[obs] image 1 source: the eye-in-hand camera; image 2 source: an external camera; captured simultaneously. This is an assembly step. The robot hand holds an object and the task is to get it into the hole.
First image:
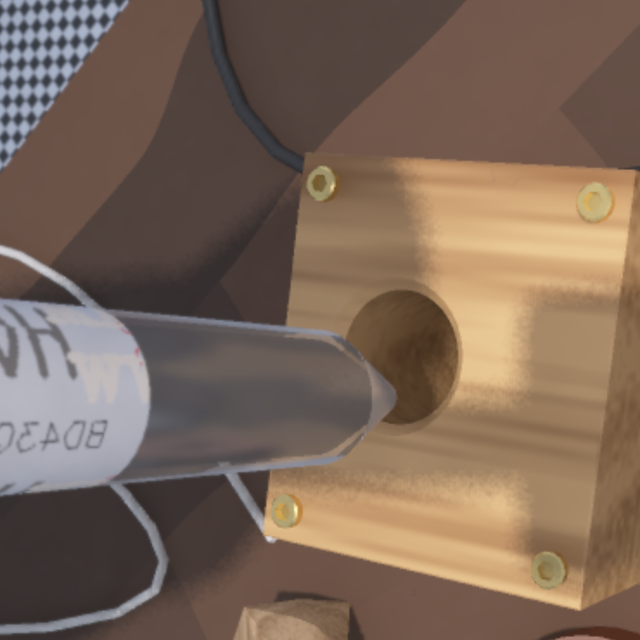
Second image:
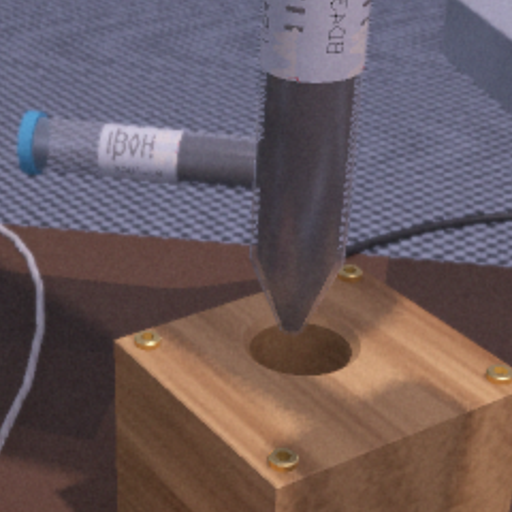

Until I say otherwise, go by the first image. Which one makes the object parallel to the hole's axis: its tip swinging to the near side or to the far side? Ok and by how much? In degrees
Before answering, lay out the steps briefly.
If it were straight, the object would be seen about 33° from end-on
It's seen about 33° from end-on
Its tail end leans 33 - 33 = 0°
So: 0 degrees
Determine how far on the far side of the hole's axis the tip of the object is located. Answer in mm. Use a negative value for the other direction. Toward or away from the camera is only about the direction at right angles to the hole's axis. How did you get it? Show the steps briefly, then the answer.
The first image: tip at (383, 397), hole at (393, 356)
The second image: tip at (291, 329), hole at (301, 342)
Let g be the gap along the axis, d the offset away from the first image's camera, and s the offset downward in the first image
s ≈ 6.7 mm
In the first image it looks 1.2 mm out along the axis: 0.54 g + 0.84 d - 0.03 s = 1.2
In the second image it looks 2.7 mm out along the axis: 0.84 g + 0.38 d - 0.38 s = 2.7
Solving: g = 7.7 mm, d = -3.3 mm
So: -3.3
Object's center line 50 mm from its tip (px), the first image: (146, 397)
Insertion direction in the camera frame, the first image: [0.41, 0.00, 0.91]
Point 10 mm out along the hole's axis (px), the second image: (304, 304)
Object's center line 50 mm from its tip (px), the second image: (308, 110)
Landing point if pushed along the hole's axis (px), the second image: (288, 359)
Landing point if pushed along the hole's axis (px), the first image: (409, 397)
